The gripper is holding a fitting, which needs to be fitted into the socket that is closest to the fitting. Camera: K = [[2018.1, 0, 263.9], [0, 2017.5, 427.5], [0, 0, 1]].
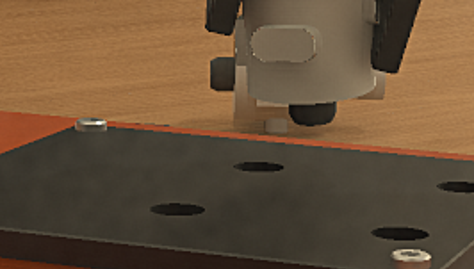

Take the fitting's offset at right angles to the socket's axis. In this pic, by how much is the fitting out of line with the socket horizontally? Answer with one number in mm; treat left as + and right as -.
-11 mm
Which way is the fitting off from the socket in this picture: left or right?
right
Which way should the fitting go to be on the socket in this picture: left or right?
left
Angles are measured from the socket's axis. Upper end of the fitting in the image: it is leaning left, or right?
left
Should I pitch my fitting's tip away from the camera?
No.
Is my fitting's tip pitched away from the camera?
Yes.
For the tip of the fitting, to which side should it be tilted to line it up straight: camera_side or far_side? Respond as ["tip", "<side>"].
["tip", "camera_side"]
